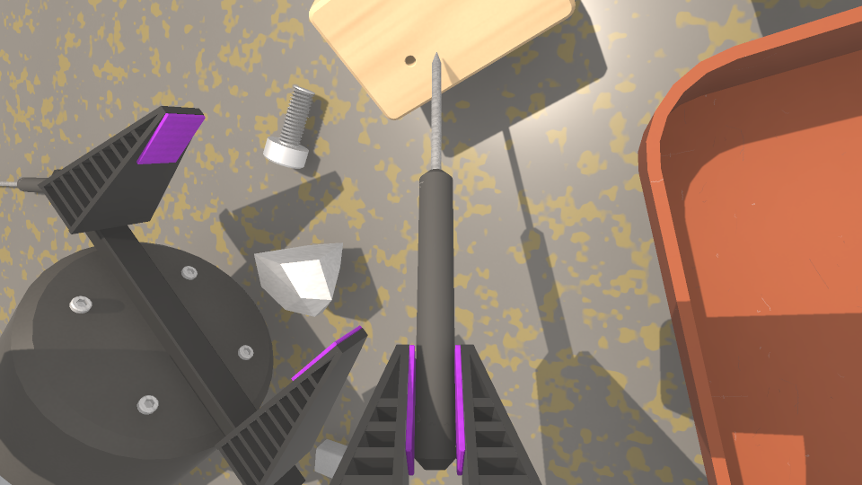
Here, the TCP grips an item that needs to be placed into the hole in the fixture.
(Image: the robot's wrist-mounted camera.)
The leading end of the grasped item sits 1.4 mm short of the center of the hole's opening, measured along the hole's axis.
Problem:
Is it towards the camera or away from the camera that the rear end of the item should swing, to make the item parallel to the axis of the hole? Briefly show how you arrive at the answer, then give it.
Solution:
If it were straight, the item would be seen about 23° from end-on
It's seen about 46° from end-on
Its rear end leans 46 - 23 = 23° away from the camera, so its tip points towards the camera
Answer: towards
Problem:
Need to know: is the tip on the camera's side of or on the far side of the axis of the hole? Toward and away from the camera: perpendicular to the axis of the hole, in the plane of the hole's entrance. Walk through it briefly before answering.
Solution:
Tip at (436, 52), hole at (410, 61)
Gap along the axis ≈ 1.4 mm
Pushed straight in, it lands at (436, 50)
Its miss has a component of 12.0 px towards the camera
Scale that way ≈ 3.88 px/mm
Offset = 12.0 / 3.88 = 3.1 mm
Answer: camera's side
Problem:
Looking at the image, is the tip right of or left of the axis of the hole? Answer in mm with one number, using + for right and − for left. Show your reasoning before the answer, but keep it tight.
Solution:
Tip at (436, 52), hole at (410, 61)
Gap along the axis ≈ 1.4 mm
Pushed straight in, it lands at (436, 50)
Its miss has a component of 25.7 px right
Scale that way ≈ 3.92 px/mm
Offset = 25.7 / 3.92 = 6.6 mm
Answer: 6.6
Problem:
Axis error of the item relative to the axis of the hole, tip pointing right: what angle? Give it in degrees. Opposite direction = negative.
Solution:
-1
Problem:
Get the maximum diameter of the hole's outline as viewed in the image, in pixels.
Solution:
10 px
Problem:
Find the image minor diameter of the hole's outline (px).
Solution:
10 px
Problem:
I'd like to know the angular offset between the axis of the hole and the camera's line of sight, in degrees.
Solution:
24°
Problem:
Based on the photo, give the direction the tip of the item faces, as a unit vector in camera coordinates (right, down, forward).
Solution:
[0.01, -0.92, 0.38]
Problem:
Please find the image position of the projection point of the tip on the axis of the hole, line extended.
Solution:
(410, 63)
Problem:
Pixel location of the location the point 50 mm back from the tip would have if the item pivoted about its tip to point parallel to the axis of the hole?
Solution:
(438, 170)
